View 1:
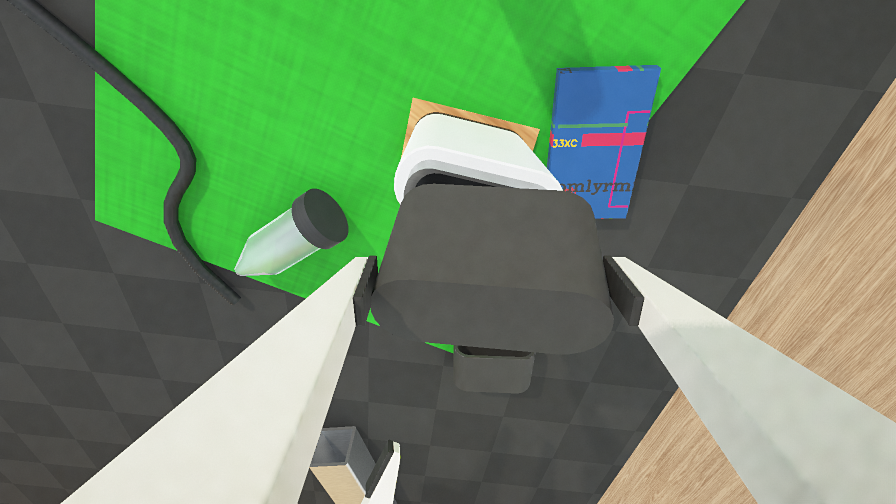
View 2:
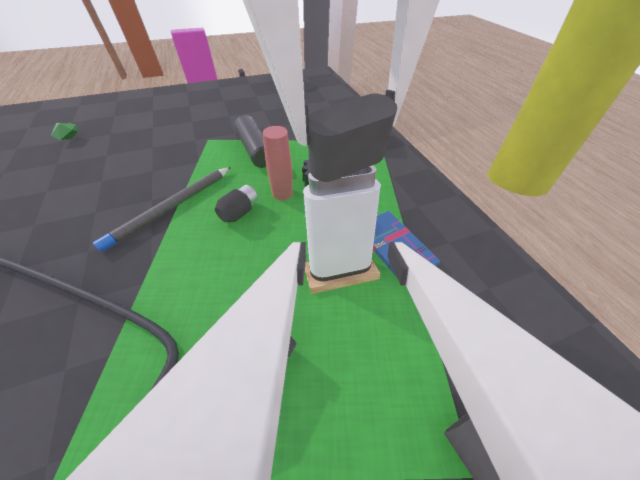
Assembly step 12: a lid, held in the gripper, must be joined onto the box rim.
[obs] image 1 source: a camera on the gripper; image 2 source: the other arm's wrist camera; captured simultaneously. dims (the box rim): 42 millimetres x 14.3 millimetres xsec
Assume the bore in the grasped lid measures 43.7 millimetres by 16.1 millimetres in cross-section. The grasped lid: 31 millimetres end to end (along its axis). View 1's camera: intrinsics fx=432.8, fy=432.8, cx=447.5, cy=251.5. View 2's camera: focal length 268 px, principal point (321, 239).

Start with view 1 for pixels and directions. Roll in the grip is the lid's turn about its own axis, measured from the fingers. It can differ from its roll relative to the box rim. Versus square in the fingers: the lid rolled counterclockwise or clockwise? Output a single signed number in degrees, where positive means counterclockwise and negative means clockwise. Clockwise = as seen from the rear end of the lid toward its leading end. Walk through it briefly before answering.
Across its leading end, its midline runs from (401, 213) to (592, 225)
Square in the fingers, that would run from (400, 212) to (591, 226)
So it's rolled about 1° counterclockwise
=> 1
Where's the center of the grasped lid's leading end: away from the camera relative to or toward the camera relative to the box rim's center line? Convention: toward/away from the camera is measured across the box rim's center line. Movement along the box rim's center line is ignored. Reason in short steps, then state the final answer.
View 1: leading end at (494, 219), box rim at (482, 207)
View 2: leading end at (347, 161), box rim at (342, 172)
Let g be the gap along the axis, d the offset away from view 1's camera, and s the offset to the right in view 1
s ≈ 2.2 mm
In view 1 it looks 3.5 mm out along the axis: 0.33 g + 0.94 d - 0.03 s = 3.5
In view 2 it looks 6.3 mm out along the axis: 0.9 g - 0.29 d + 0.32 s = 6.3
Solving: g = 6.7 mm, d = 1.4 mm
=> Away
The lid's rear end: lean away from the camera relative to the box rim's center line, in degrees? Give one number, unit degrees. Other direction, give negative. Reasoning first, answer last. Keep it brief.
Leading end at (494, 219)
30 mm back along its center line: (488, 315)
If it were straight, that would be at (510, 275)
The difference has a component of 38.3 px away from the camera
At about 4.47 px/mm, that's 38.3 / 4.47 = 8.6 mm
Its rear end leans asin(8.6 / 30) = 17° that way, so its leading end points toward the camera
=> 17
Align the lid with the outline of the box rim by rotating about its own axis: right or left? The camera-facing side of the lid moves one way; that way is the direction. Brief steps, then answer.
Across its leading end, its midline runs from (401, 213) to (592, 225)
Matched to the box rim, that would run from (401, 196) to (585, 241)
So it's rolled about 13° left
=> Right
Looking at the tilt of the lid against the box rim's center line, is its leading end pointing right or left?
Right
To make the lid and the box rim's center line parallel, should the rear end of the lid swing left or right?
Right
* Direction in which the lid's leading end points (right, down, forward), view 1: [0.12, -0.69, 0.71]
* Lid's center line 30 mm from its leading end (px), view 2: (353, 115)
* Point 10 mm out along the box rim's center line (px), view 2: (343, 156)
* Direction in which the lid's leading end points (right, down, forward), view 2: [-0.02, 0.50, 0.87]
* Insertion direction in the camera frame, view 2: [0.03, 0.77, 0.64]
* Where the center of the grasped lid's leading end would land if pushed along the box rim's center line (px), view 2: (346, 171)
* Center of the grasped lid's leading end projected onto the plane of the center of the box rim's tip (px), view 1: (492, 210)
